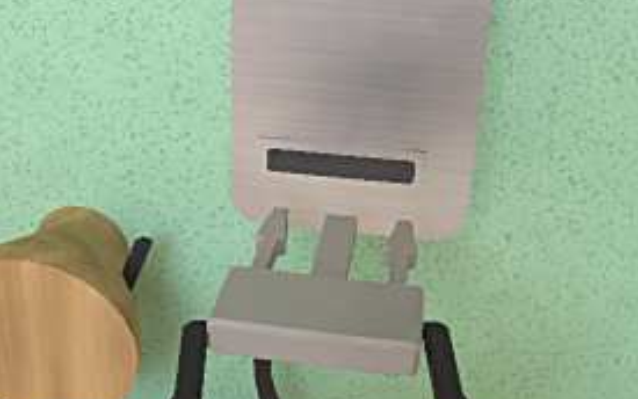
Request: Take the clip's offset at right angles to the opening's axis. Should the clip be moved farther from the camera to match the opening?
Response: No

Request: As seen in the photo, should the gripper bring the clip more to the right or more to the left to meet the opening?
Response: It should bring it more to the left.

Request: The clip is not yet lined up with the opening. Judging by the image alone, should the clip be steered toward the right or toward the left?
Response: Toward the left

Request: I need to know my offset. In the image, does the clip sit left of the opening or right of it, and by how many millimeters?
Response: Right of it, 3.1 mm
